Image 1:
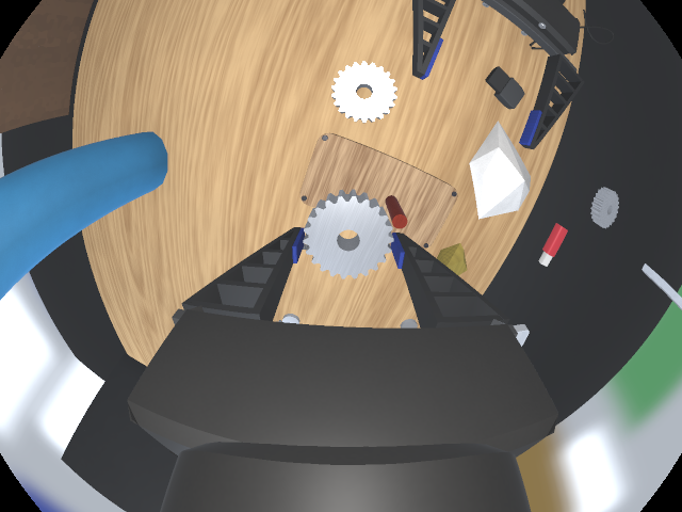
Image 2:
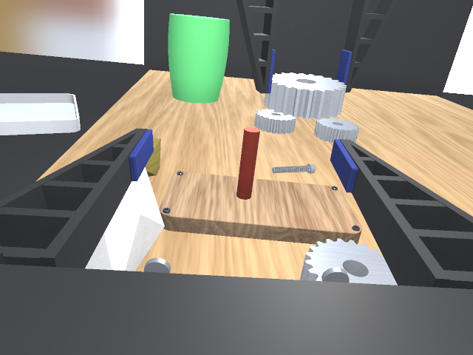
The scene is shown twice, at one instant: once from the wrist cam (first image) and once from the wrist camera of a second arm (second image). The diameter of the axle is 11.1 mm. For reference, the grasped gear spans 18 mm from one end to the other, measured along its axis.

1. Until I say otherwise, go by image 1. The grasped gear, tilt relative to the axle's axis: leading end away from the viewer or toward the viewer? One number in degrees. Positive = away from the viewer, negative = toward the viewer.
1
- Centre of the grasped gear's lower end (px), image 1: (348, 229)
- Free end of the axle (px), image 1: (399, 221)
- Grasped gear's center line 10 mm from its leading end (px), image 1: (348, 235)
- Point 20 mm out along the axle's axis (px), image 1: (404, 233)
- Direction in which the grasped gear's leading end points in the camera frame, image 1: [0.03, -0.47, 0.88]
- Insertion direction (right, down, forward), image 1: [0.07, -0.49, 0.87]
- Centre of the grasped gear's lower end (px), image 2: (302, 106)
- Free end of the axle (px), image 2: (252, 129)
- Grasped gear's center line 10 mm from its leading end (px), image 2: (304, 92)
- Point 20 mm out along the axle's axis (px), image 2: (255, 100)
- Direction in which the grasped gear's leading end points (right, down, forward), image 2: [-0.06, 0.89, 0.45]
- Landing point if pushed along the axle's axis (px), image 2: (298, 128)
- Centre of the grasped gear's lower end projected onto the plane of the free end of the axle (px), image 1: (349, 220)
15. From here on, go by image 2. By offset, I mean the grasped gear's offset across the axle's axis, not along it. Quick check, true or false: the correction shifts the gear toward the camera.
True
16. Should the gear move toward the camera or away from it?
toward
